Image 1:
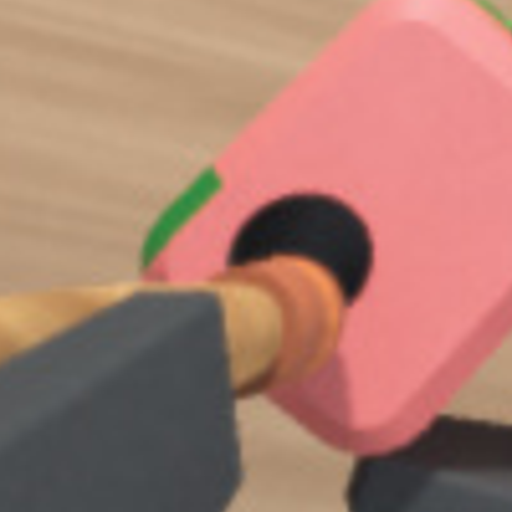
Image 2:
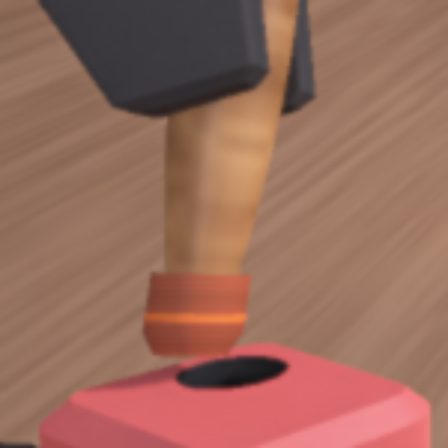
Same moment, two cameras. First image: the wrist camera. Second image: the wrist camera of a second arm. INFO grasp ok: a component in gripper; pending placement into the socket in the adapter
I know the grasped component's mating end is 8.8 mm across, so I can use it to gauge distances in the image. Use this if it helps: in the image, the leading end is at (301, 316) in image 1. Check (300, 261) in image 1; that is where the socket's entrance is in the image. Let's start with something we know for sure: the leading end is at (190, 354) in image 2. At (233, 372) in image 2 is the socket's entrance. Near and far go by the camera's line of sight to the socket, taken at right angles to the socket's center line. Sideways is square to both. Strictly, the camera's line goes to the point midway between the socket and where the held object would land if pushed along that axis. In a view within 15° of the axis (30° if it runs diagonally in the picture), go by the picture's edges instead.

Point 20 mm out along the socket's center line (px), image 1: (227, 305)
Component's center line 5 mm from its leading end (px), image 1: (263, 326)
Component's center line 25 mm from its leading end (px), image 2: (223, 120)
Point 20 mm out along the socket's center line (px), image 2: (232, 189)
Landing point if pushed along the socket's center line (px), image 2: (191, 376)
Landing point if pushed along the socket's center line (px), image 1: (309, 311)
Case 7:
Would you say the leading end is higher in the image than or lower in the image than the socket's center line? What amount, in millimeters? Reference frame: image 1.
Lower, 3.6 mm
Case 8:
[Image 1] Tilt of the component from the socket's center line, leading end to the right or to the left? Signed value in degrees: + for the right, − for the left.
16.6
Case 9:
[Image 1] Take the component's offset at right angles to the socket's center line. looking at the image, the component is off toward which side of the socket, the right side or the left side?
the right side
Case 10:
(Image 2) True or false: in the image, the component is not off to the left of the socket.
False
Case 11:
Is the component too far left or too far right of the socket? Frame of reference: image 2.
left
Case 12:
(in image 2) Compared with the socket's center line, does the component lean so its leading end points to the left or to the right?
Left
